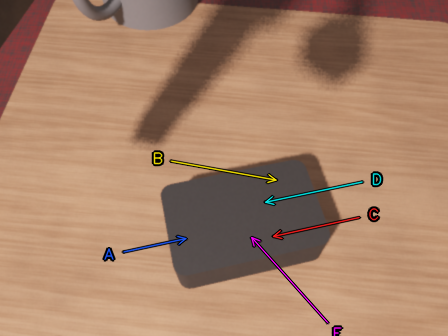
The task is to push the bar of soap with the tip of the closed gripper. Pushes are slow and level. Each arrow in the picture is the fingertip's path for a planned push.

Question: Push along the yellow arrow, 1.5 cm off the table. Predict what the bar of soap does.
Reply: It slides, and turns clockwise by about 15° (seen from above).
